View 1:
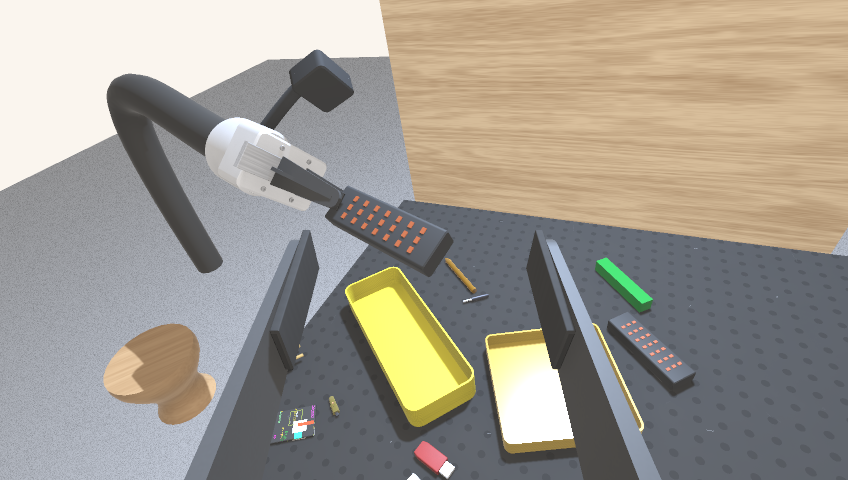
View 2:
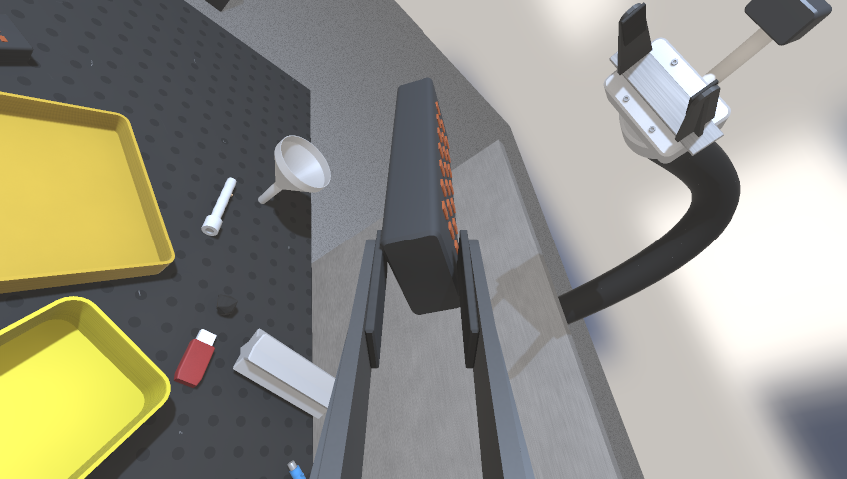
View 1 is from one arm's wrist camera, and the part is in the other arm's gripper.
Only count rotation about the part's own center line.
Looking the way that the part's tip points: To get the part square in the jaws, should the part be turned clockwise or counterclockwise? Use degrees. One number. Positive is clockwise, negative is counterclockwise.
16
